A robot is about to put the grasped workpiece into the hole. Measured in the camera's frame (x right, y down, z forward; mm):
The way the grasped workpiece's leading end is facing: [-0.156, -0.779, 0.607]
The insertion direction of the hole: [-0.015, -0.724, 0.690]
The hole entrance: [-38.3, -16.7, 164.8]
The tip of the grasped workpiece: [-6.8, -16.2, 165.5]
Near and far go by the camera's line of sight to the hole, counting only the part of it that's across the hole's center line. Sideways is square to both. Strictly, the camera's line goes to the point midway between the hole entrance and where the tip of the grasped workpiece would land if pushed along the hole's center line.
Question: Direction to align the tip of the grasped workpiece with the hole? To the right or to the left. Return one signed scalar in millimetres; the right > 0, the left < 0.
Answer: -31.1

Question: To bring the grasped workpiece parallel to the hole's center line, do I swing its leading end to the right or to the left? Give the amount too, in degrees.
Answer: 9° right

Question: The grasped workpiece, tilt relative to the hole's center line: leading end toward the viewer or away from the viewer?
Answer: toward
